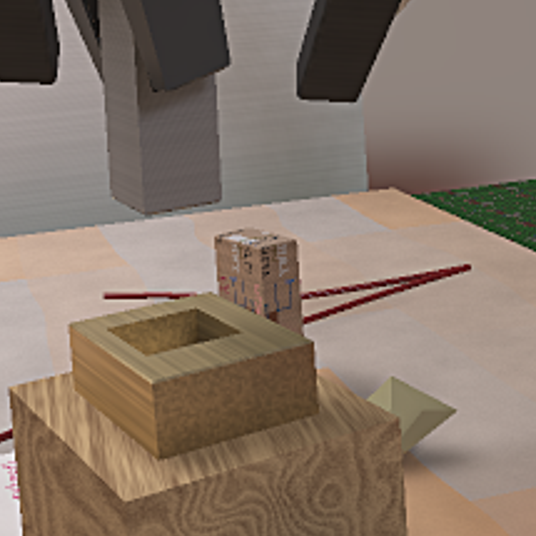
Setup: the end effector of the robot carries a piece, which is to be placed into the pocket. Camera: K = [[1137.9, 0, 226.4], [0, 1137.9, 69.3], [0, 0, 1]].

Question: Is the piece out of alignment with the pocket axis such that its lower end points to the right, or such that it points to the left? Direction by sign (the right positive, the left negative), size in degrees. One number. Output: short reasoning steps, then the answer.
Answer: Lower end at x=165, y=200
20 mm back along its center line: x=160, y=113
If it were straight, that would be at x=158, y=113
The difference has a component of 1.9 px to the right
At about 4.49 px/mm, that's 1.9 / 4.49 = 0.4 mm
Its top leans asin(0.4 / 20) = 1° that way, so its lower end points to the left
Answer: -1
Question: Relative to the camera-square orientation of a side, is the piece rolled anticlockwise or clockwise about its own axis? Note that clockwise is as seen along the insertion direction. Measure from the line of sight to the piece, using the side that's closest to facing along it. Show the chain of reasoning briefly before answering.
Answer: Across its lower end, its midline runs from x=130, y=207 to x=200, y=194
Square to the camera, that would run from x=126, y=203 to x=204, y=198
So it's rolled about 24° anticlockwise
Answer: anticlockwise
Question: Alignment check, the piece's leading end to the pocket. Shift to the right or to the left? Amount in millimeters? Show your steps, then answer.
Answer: Lower end at x=165, y=200, pocket at x=173, y=330
Gap along the axis ≈ 28.9 mm
Pushed straight in, it lands at x=175, y=325
Its miss has a component of 3.2 px to the right
Scale that way ≈ 4.43 px/mm
Offset = 3.2 / 4.43 = 0.7 mm
Answer: left, 0.7 mm
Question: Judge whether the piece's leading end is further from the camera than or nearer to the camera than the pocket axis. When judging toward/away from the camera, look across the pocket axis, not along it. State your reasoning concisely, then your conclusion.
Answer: Lower end at x=165, y=200, pocket at x=173, y=330
Gap along the axis ≈ 28.9 mm
Pushed straight in, it lands at x=175, y=325
Its miss has a component of 4.9 px further from the camera
Scale that way ≈ 1.38 px/mm
Offset = 4.9 / 1.38 = 3.6 mm
Answer: further
